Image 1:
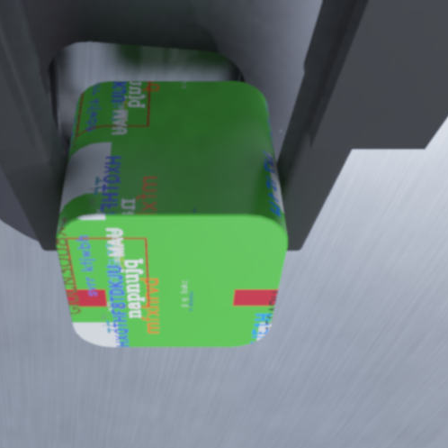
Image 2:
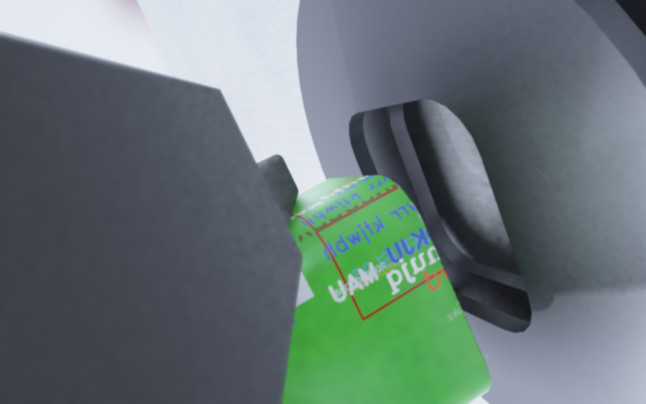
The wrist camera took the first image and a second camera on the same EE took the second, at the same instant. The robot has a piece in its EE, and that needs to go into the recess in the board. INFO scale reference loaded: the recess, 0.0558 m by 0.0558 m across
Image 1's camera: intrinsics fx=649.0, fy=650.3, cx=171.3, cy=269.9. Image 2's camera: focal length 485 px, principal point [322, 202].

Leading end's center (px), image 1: [171, 157]
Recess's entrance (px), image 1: [144, 131]
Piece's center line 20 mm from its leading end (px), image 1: [171, 207]
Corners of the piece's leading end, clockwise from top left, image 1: [71, 80], [272, 80], [252, 219], [90, 219]
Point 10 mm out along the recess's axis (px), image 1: [142, 153]
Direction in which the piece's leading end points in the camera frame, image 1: [0.00, -0.78, 0.63]
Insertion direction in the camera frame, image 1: [0.02, -0.76, 0.65]
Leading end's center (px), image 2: [396, 272]
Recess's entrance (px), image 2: [425, 213]
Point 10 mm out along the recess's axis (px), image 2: [392, 232]
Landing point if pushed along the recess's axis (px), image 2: [442, 245]
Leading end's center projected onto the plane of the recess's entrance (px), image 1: [172, 126]
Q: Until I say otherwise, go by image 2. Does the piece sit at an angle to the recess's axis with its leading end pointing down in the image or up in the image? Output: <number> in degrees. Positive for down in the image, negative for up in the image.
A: 0
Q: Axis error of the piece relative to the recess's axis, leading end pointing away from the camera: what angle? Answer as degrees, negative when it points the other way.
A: -2
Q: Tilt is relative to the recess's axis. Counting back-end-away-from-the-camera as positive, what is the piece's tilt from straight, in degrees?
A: 2 degrees
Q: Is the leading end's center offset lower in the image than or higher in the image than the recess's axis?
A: Lower
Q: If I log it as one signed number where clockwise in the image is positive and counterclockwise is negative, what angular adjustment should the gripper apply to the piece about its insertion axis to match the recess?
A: 4°
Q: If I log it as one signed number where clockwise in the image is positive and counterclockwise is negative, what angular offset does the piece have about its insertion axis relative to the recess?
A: -4°
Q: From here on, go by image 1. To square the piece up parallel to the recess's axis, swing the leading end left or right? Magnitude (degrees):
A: 1° right
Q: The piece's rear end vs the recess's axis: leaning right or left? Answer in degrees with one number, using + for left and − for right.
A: -1
